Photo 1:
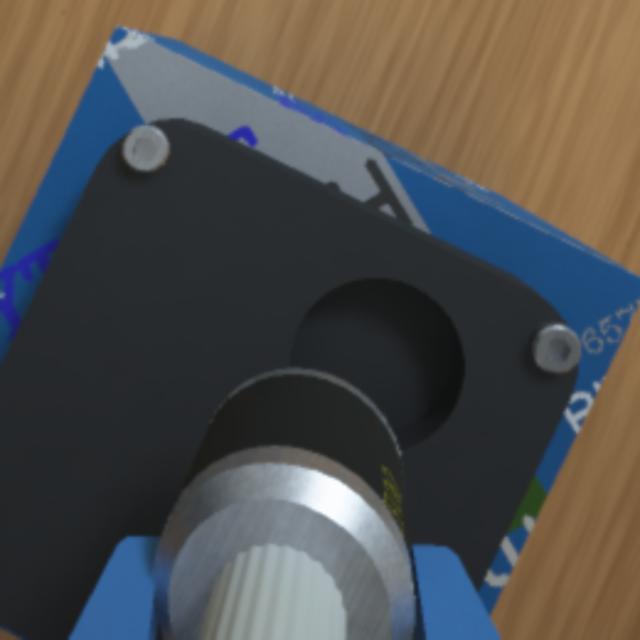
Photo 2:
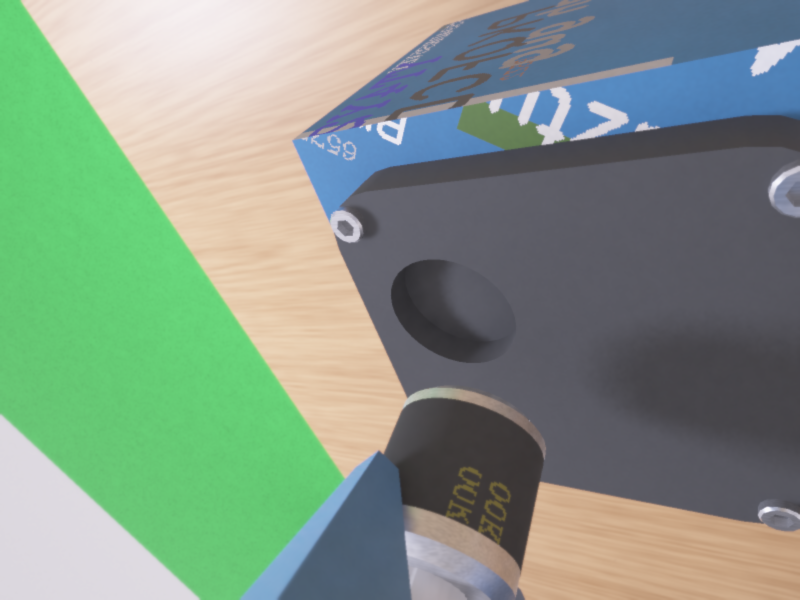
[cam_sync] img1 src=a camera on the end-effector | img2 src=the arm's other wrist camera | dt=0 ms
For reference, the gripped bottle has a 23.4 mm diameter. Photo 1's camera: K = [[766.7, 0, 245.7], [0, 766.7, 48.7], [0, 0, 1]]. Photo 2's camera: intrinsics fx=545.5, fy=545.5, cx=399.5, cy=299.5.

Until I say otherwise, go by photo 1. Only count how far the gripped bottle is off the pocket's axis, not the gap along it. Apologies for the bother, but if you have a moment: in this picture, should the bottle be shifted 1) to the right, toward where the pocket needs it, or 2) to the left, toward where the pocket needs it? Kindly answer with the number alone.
1
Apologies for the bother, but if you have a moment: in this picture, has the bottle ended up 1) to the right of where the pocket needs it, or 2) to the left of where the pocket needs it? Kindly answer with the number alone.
2
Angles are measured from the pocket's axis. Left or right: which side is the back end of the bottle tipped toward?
Left
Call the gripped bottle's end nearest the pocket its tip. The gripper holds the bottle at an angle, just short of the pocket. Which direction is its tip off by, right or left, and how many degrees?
Right, 7 degrees
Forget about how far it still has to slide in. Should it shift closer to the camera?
Yes
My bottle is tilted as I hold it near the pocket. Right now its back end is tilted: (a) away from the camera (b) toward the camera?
b
